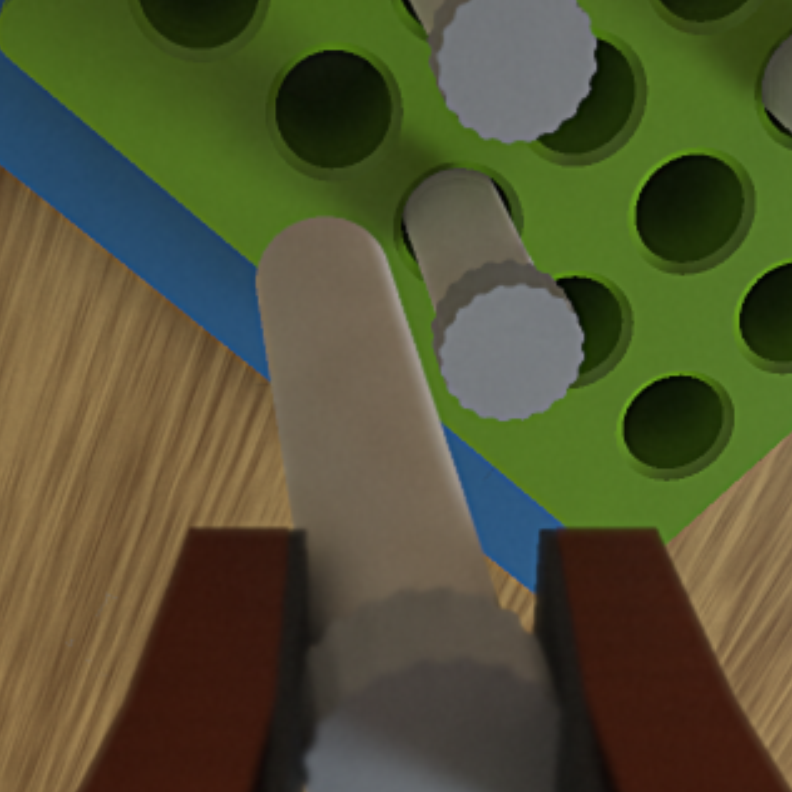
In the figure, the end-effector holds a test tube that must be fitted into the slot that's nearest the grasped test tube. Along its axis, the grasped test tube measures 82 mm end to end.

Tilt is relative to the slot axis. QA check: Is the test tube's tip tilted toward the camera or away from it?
The tip is tilted 2° toward the camera.
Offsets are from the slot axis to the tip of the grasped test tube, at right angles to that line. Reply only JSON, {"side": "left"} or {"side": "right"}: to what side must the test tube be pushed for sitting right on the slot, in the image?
{"side": "right"}
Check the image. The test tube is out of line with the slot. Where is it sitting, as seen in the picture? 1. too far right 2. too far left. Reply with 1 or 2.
2
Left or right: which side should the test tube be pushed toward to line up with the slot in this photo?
right
